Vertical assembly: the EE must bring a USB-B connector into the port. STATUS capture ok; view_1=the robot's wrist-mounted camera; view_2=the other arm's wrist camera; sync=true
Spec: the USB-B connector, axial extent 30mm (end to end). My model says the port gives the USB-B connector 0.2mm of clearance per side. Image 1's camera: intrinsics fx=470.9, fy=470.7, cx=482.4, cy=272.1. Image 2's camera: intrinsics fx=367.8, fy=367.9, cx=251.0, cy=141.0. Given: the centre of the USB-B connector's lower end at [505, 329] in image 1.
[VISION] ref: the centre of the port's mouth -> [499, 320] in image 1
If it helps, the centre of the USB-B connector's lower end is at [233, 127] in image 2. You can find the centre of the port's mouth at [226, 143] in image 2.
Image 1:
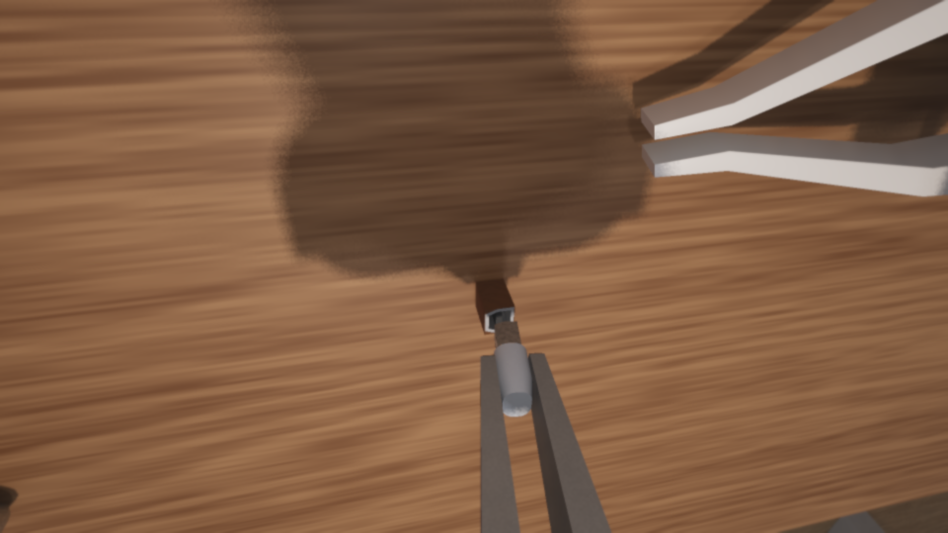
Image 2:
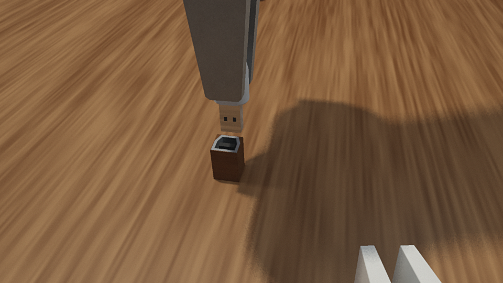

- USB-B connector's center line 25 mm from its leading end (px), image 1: [514, 390]
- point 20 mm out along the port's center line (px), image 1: [514, 362]
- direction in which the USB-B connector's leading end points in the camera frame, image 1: [-0.07, -0.60, 0.80]
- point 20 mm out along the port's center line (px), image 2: [223, 102]
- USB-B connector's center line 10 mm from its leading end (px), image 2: [231, 104]
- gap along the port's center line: 8.3 mm
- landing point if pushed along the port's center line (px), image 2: [234, 144]
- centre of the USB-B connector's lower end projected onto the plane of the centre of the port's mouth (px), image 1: [499, 313]

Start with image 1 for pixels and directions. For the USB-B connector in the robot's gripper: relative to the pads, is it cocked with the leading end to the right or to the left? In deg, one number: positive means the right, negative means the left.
0

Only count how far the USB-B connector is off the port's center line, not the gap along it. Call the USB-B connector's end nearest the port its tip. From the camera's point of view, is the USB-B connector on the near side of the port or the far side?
The near side.

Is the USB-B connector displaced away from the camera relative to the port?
No

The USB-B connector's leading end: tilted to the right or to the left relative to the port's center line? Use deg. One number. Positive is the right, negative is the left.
8

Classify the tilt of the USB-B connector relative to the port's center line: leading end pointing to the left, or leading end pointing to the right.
right

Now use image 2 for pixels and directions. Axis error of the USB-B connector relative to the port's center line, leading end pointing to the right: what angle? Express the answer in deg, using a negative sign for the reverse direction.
-1

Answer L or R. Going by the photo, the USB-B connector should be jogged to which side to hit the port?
L

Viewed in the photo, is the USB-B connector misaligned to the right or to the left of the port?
Right
